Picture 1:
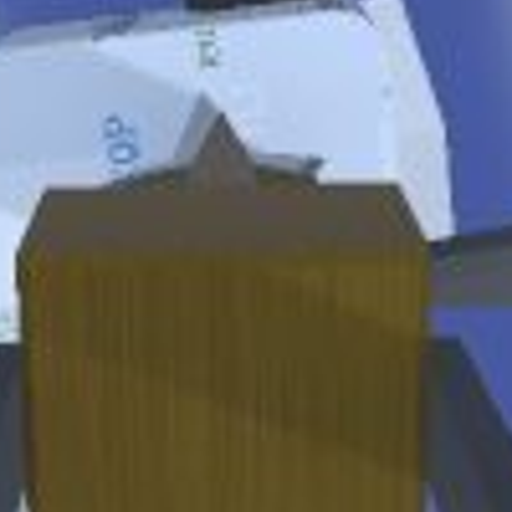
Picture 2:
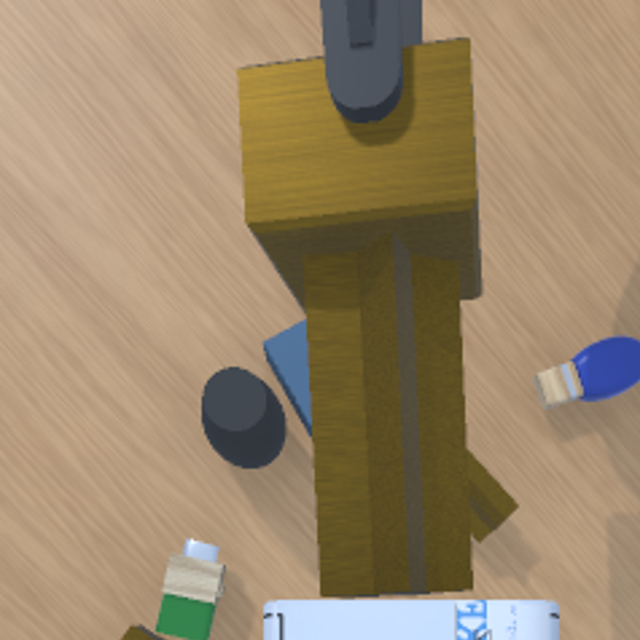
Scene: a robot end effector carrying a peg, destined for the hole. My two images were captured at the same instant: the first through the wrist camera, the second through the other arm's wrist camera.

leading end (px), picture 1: [222, 206]
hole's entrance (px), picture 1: [217, 207]
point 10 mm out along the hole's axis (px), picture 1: [213, 225]
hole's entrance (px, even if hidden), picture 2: [390, 609]
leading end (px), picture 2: [394, 594]
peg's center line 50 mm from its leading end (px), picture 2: [378, 281]
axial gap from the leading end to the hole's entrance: 2.4 mm
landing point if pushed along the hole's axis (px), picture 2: [394, 609]
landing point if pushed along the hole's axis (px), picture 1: [223, 202]

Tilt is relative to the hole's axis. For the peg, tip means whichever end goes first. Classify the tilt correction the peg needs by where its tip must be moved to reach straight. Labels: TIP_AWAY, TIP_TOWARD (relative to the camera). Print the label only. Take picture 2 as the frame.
TIP_TOWARD

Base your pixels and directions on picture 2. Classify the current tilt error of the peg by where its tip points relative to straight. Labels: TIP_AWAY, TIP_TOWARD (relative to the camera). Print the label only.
TIP_AWAY

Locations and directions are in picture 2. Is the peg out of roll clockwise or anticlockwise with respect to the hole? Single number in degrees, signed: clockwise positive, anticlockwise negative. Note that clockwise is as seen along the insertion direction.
+7

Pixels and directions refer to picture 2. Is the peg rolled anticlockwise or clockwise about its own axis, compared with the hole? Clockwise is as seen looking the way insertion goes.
clockwise

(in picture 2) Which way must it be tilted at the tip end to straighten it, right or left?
left

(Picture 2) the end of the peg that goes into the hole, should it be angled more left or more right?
left

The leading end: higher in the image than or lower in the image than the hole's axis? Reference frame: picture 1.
higher
